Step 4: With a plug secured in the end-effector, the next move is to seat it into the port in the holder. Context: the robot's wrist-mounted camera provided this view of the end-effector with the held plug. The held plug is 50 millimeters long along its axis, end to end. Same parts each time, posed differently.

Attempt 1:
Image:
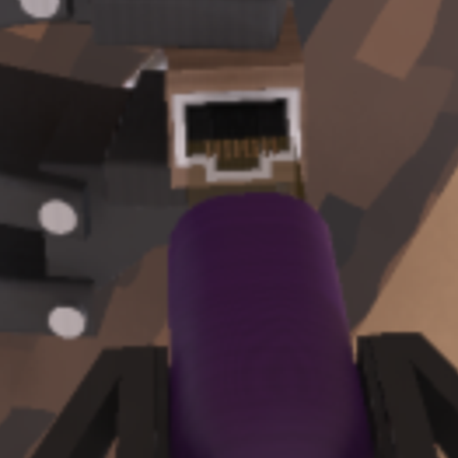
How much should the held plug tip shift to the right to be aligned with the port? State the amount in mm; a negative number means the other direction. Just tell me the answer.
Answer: 0.0
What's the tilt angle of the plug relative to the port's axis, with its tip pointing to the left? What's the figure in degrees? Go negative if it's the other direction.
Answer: 0.0
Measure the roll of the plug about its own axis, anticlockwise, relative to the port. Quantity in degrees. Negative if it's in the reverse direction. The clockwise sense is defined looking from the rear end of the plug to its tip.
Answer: 0.0
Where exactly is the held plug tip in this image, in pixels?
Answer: (241, 165)
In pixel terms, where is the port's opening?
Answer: (237, 127)
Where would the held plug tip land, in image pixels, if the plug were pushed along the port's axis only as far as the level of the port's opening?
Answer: (237, 127)
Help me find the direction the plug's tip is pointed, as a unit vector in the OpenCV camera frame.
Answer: [-0.03, -0.33, 0.94]
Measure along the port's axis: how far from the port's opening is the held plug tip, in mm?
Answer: 8.1 mm

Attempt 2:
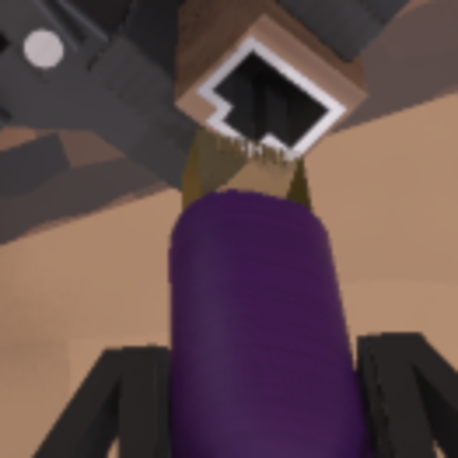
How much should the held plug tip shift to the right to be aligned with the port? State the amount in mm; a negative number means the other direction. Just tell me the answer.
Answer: 3.7
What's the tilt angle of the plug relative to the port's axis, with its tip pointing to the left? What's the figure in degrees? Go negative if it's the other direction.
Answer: 2.2
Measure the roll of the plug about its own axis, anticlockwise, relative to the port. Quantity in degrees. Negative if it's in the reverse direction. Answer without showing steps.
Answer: 24.9
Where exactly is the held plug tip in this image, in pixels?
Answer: (241, 165)
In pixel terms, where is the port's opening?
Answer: (271, 100)
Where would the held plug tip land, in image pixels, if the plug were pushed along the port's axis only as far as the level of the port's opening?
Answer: (239, 131)
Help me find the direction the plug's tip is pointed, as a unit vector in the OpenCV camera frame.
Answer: [-0.03, -0.33, 0.94]
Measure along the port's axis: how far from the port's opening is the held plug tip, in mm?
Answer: 6.6 mm

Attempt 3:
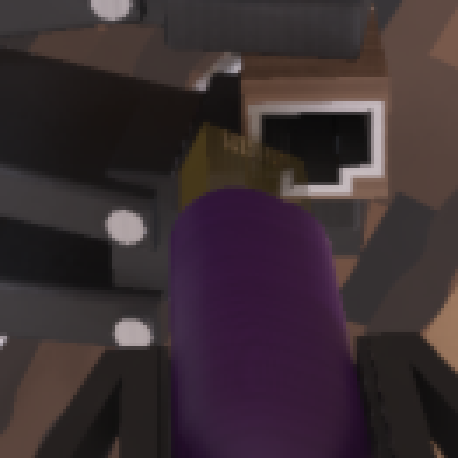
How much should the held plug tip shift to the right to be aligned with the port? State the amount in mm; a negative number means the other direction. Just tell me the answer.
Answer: 8.2
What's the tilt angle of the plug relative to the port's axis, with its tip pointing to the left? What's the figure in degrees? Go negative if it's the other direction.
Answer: 2.7
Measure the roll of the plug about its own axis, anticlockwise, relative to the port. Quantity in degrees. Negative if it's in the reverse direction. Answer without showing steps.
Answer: -26.7
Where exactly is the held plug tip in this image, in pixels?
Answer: (241, 165)
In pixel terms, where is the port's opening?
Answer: (316, 140)
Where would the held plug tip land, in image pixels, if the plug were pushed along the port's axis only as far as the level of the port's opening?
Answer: (241, 162)
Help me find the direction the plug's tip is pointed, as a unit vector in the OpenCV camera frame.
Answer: [-0.03, -0.33, 0.94]
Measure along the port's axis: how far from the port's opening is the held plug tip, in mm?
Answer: 0.5 mm

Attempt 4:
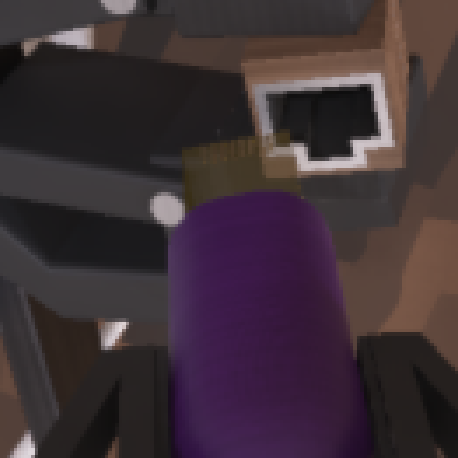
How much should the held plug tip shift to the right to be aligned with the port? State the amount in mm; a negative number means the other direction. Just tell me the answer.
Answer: 7.6
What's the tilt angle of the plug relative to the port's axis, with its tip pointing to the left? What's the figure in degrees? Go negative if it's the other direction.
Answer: 10.4
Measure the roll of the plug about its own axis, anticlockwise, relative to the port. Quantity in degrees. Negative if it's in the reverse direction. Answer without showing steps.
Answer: -0.7
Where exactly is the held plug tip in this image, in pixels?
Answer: (241, 165)
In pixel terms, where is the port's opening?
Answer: (322, 115)
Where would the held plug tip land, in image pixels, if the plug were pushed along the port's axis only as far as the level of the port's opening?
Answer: (248, 136)
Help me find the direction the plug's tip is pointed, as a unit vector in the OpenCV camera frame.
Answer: [-0.03, -0.33, 0.94]
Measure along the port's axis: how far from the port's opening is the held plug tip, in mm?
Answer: 5.9 mm

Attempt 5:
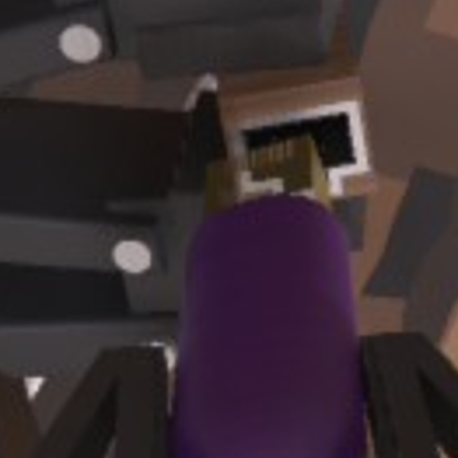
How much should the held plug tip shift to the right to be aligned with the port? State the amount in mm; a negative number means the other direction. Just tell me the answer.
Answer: 3.8
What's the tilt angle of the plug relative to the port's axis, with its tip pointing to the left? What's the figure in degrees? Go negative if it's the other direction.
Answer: -4.1
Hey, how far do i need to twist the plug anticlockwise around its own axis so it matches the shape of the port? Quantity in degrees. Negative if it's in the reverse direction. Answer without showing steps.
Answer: -9.4
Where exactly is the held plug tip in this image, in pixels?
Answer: (268, 174)
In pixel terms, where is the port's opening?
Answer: (299, 147)
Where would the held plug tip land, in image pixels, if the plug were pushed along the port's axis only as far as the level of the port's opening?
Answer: (265, 156)
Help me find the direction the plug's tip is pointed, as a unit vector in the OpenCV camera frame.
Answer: [0.04, -0.30, 0.95]
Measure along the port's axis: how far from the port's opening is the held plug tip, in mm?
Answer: 3.4 mm
